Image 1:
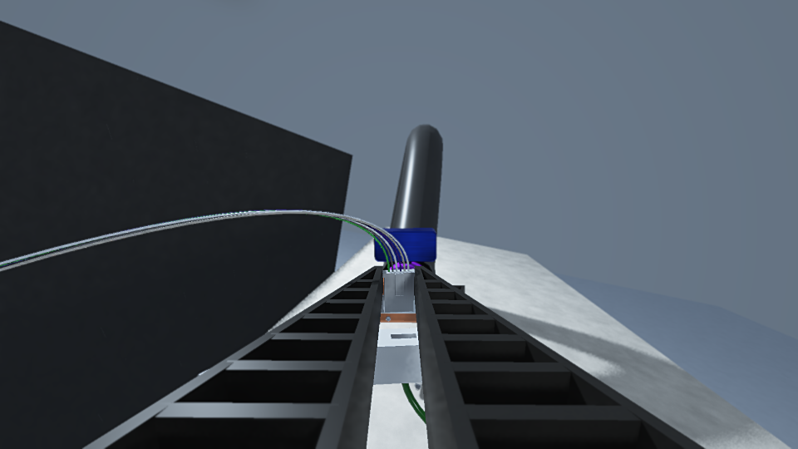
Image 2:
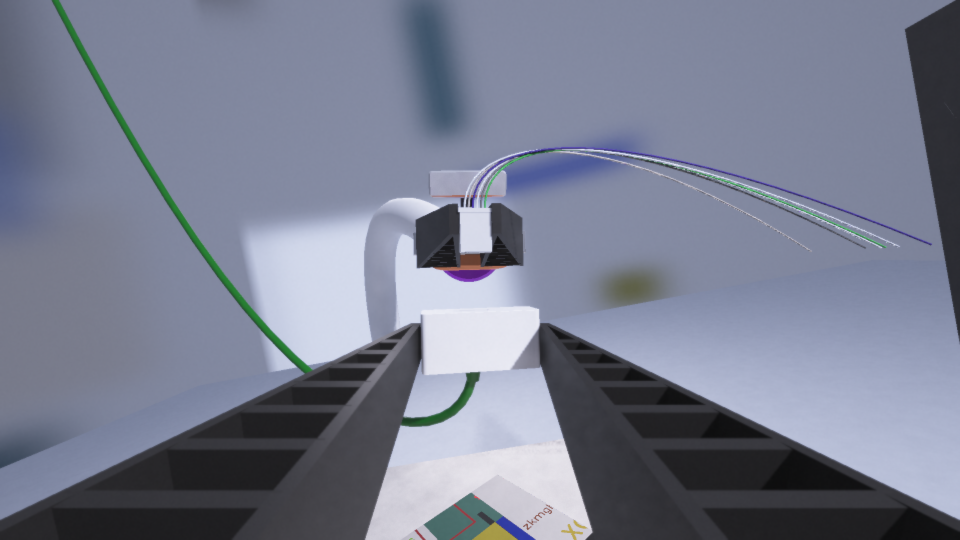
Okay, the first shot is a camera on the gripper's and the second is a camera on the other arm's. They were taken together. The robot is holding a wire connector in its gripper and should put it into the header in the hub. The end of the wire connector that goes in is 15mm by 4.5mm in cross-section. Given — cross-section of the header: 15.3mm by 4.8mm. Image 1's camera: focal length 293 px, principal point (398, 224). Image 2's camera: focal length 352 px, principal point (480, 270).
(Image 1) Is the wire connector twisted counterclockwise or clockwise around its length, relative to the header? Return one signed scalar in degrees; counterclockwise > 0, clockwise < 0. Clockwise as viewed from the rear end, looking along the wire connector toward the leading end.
3

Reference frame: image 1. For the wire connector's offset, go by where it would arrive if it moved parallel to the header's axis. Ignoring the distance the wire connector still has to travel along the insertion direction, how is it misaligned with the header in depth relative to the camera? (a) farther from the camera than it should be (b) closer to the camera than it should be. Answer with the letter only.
b

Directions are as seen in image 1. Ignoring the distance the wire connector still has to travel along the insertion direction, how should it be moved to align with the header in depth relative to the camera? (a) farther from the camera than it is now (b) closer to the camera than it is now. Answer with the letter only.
a

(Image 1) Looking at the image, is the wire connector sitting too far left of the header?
Yes

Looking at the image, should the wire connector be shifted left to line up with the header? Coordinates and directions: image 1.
No

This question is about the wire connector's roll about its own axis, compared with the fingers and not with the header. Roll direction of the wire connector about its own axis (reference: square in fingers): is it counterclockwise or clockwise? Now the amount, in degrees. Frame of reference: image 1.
counterclockwise, 8 degrees

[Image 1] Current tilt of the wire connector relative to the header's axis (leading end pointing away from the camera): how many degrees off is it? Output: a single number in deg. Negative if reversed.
0
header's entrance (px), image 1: (403, 336)
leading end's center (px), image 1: (398, 310)
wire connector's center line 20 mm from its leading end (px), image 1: (398, 273)
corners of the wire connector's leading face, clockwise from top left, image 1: (383, 309), (412, 307), (413, 311), (384, 313)
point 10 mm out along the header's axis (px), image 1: (403, 320)
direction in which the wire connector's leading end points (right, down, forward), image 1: [-0.01, 0.98, 0.18]
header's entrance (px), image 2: (471, 310)
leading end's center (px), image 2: (475, 252)
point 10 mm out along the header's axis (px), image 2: (470, 286)
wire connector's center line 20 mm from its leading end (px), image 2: (474, 211)
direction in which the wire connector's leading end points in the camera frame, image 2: [0.03, 1.00, -0.02]
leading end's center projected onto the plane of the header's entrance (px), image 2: (477, 306)
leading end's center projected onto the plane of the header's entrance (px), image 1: (398, 355)

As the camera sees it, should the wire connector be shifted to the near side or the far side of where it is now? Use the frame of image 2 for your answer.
the near side

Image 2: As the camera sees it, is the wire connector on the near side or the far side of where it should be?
the far side
